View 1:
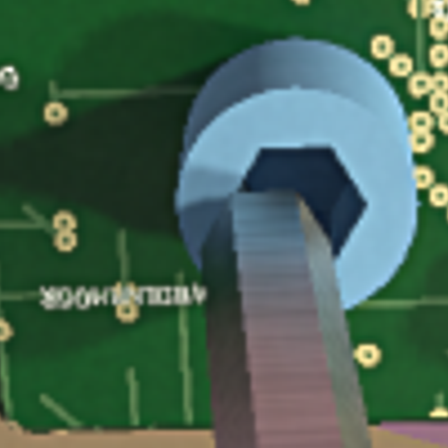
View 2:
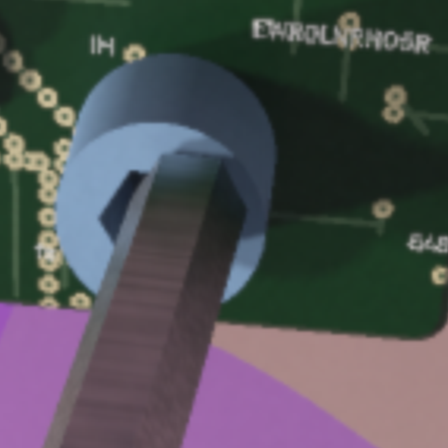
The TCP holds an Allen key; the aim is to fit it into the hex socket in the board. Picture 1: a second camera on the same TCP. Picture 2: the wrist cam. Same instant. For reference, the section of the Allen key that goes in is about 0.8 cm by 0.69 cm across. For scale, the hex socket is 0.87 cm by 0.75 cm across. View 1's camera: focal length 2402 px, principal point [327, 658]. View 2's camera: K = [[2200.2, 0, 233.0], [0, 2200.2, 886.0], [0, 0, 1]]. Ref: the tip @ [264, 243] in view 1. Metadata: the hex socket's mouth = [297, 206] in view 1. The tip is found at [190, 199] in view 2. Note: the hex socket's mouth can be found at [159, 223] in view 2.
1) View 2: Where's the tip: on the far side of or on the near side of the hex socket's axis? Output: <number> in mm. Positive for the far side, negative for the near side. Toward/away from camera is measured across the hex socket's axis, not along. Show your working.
View 2: tip at [190, 199], hex socket at [159, 223]
View 1: tip at [264, 243], hex socket at [297, 206]
Let g be the gap along the axis, d the offset away from view 2's camera, and s the offset to the right in view 2
s ≈ 1.8 mm
In view 2 it looks -2.0 mm out along the axis: 0.48 g + 0.88 d - 0.01 s = -2.0
In view 1 it looks 2.2 mm out along the axis: 0.33 g - 0.94 d - 0.11 s = 2.2
Solving: g = 0.3 mm, d = -2.4 mm
Answer: -2.4

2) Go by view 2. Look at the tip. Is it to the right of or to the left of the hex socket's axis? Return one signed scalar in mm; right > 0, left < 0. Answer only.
1.8

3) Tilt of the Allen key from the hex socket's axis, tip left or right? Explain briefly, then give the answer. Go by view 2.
Tip at [190, 199]
20 mm back along its center line: [141, 353]
If it were straight, that would be at [160, 355]
The difference has a component of 18.9 px left
At about 16.17 px/mm, that's 18.9 / 16.17 = 1.2 mm
Its tail end leans asin(1.2 / 20) = 3° that way, so its tip points right
Answer: right
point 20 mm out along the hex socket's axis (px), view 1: [298, 332]
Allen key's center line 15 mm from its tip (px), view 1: [277, 336]
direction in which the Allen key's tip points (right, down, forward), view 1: [-0.07, -0.50, 0.86]
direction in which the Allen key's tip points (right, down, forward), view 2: [0.14, -0.70, 0.70]
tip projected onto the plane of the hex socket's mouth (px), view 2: [191, 197]
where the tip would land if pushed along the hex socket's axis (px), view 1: [264, 241]
